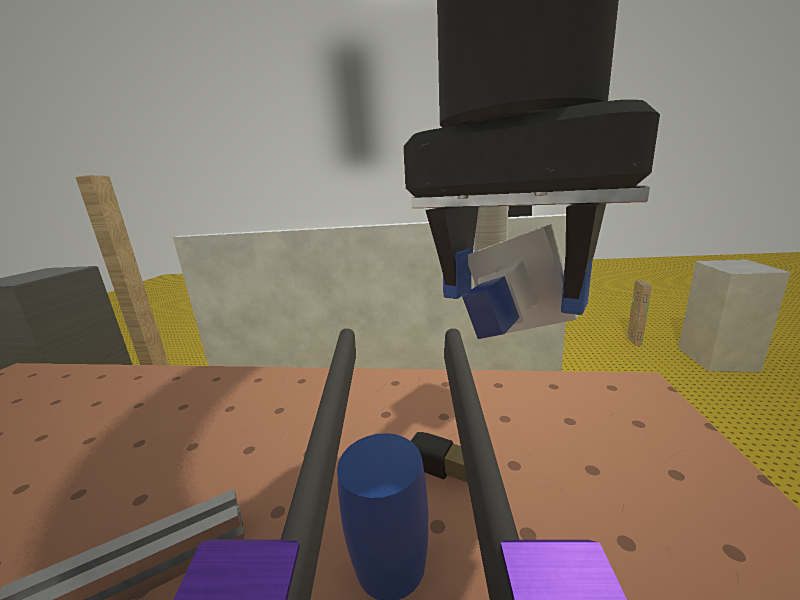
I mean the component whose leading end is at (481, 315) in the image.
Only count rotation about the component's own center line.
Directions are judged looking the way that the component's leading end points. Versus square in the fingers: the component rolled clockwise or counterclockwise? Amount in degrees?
22 deg clockwise
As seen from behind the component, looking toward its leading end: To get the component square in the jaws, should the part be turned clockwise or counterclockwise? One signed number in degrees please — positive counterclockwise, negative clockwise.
+22
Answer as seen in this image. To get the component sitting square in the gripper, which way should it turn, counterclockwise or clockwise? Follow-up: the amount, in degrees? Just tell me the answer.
22 deg clockwise
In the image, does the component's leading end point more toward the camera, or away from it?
toward
